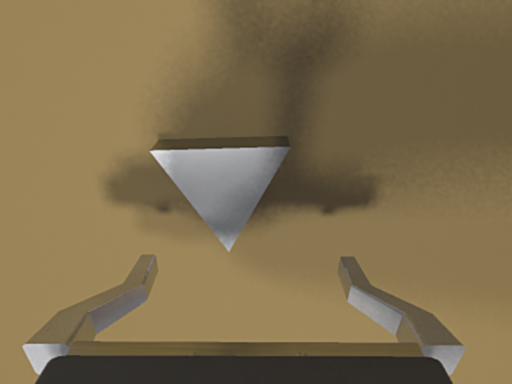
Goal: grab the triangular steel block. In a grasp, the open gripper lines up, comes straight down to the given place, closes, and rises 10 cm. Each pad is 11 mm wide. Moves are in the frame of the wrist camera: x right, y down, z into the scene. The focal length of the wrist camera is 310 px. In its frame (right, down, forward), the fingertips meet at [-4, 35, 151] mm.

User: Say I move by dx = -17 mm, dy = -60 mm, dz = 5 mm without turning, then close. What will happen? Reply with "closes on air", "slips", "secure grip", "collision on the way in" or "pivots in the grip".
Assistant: secure grip

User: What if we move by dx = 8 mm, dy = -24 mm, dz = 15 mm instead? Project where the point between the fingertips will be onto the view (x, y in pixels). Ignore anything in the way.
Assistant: [264, 212]

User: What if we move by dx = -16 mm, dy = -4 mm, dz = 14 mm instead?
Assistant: [218, 250]

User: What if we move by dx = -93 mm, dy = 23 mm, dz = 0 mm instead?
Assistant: [56, 312]
